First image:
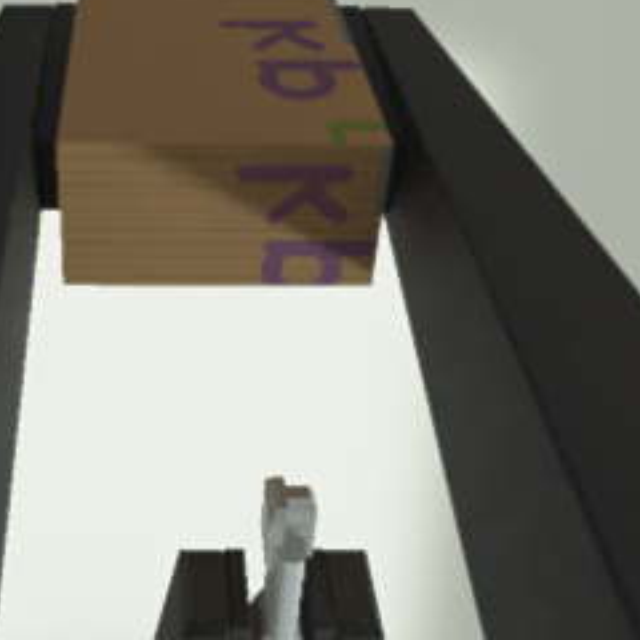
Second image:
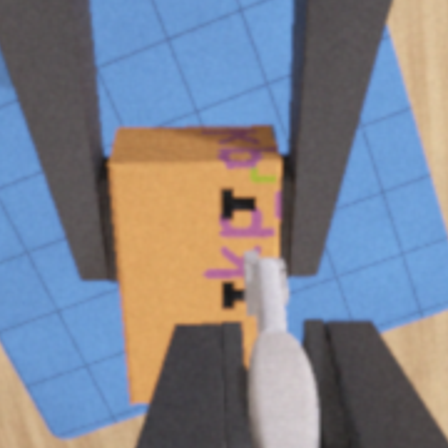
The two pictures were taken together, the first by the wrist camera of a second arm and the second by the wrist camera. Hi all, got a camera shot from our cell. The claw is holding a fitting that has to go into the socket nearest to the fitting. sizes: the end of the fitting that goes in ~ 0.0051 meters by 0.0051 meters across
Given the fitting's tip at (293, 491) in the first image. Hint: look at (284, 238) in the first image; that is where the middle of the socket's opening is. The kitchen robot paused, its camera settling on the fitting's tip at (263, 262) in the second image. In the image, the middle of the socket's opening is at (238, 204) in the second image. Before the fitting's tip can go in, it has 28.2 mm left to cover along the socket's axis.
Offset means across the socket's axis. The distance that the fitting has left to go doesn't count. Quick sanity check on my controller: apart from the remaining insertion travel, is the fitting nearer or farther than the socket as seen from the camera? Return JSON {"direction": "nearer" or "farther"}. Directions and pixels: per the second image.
{"direction": "nearer"}
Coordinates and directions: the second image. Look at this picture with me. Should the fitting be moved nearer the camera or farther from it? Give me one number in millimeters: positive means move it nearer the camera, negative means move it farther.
-5 mm
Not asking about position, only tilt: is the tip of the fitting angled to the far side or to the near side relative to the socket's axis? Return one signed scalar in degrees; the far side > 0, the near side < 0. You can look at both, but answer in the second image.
0
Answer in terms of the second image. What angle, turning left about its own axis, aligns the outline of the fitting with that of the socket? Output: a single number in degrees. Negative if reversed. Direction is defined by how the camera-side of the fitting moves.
0
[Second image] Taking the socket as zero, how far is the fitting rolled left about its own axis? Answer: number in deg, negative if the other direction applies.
0
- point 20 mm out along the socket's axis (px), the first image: (270, 388)
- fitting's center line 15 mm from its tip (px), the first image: (282, 583)
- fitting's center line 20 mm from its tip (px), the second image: (273, 352)
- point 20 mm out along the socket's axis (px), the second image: (243, 267)
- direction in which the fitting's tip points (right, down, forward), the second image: [-0.02, -0.54, 0.84]
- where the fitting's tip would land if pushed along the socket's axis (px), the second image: (252, 171)
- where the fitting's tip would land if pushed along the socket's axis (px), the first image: (317, 282)
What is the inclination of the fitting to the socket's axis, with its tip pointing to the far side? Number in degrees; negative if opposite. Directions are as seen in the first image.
0
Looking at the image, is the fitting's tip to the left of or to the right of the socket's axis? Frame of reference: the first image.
right
